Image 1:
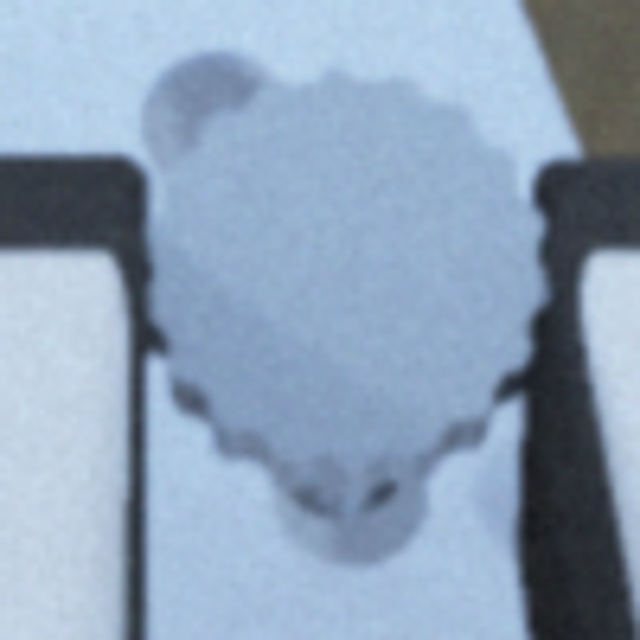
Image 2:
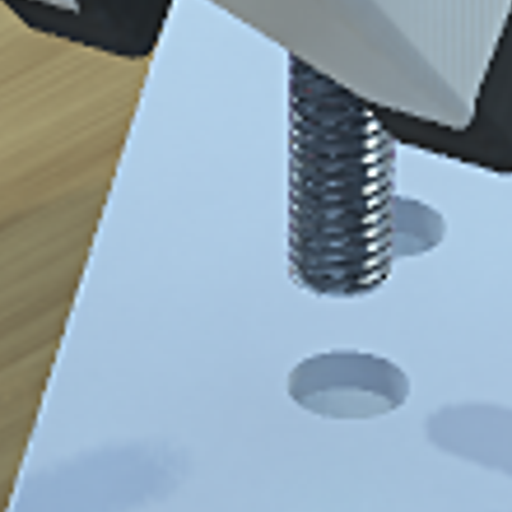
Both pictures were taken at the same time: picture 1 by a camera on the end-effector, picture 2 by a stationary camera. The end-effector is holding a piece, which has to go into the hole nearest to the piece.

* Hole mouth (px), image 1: (351, 487)
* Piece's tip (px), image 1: (339, 450)
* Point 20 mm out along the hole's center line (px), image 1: (366, 380)
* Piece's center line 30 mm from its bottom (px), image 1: (344, 267)
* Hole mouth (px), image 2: (348, 385)
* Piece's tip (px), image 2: (340, 272)
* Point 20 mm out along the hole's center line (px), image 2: (358, 75)
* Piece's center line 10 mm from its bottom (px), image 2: (341, 115)
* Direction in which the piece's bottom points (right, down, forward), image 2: [-0.03, 0.79, 0.61]
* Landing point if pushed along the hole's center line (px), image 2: (336, 381)
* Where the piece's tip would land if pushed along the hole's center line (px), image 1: (335, 487)
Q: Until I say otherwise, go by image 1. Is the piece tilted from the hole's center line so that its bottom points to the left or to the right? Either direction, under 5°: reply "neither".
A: neither
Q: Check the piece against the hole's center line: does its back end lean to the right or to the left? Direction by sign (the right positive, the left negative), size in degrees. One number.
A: -1
